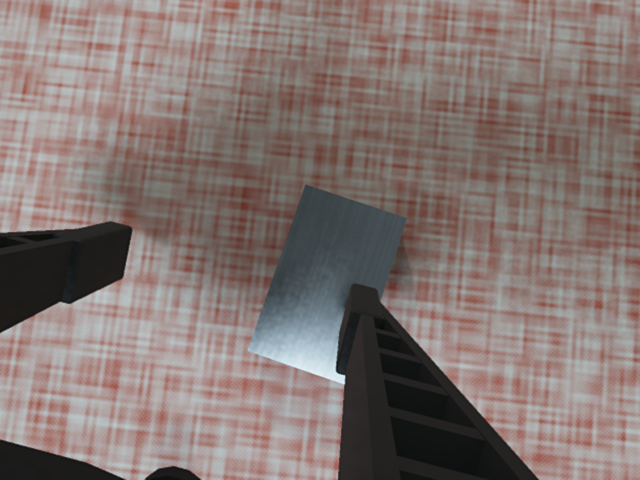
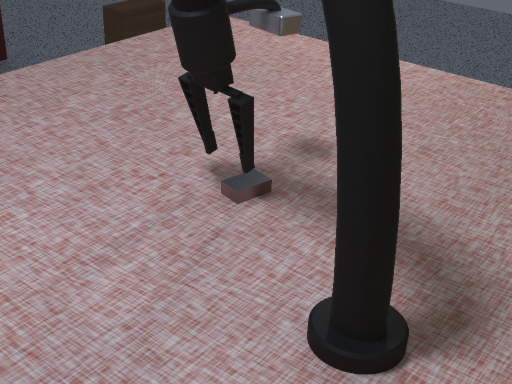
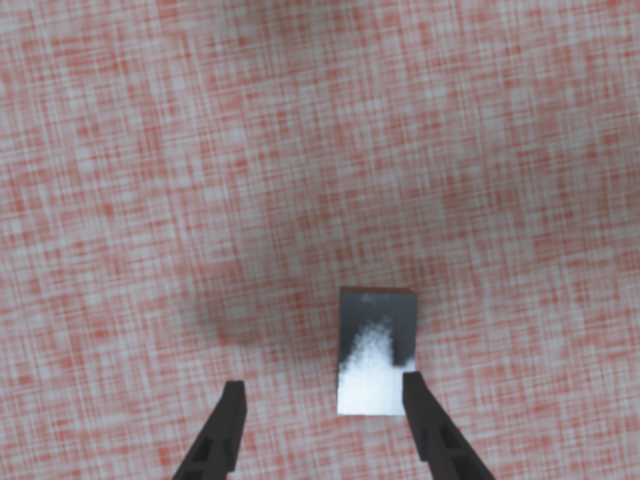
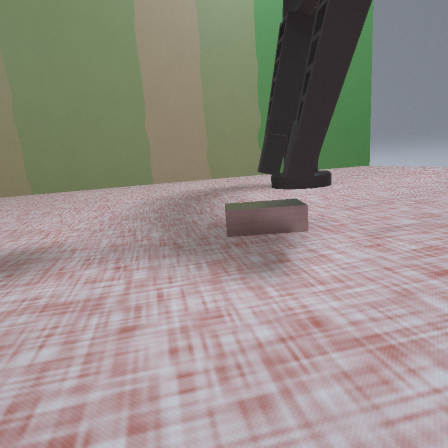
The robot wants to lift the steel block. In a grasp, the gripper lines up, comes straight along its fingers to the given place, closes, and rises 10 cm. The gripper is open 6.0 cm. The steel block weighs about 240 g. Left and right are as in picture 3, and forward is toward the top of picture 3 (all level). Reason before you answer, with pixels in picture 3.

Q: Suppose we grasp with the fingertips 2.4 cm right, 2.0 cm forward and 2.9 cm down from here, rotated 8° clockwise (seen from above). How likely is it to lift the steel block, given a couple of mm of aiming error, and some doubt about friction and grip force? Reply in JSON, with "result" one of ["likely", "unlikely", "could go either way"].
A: Open fingertips: [309, 315] and [439, 326]
Their height above the table: 0.9 cm
Way in: clear.
The fingers overlap it by 1.1 cm from their tips.
Width at the pads: 3.3 cm
Once gripped, the pads press on it head-on.
Weight: about 240 g
Center of mass: [374, 348]
The pads can hold that.
Answer: {"result": "likely"}
